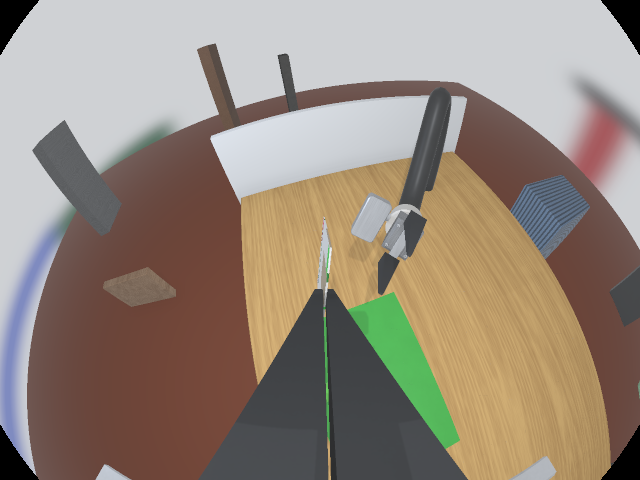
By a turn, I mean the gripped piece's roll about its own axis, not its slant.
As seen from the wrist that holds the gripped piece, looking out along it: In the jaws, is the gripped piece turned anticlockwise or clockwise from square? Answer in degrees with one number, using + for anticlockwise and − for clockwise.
-5.0

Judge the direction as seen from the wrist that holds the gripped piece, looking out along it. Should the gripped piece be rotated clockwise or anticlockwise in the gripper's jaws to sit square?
anticlockwise

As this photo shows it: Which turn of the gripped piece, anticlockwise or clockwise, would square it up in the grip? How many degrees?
5.0 degrees anticlockwise

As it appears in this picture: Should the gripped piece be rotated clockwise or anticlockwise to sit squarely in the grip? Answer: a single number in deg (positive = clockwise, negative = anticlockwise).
-5.0
